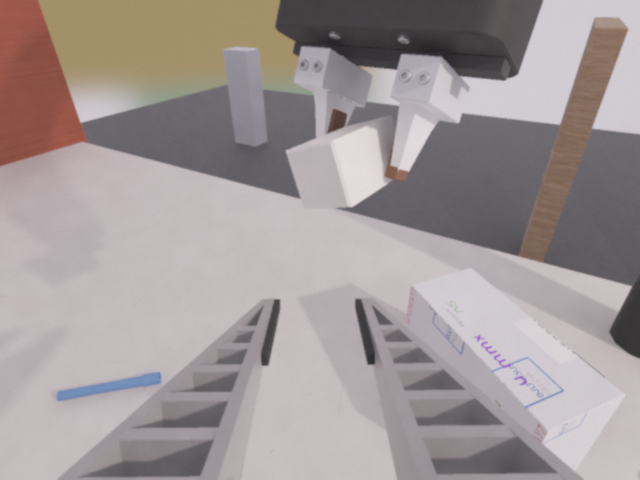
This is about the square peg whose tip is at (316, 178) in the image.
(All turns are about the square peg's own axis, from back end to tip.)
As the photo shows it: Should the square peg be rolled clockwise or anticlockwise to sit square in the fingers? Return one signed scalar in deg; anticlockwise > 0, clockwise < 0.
-20
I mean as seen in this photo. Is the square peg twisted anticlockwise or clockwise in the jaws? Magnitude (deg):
Anticlockwise, 20 deg
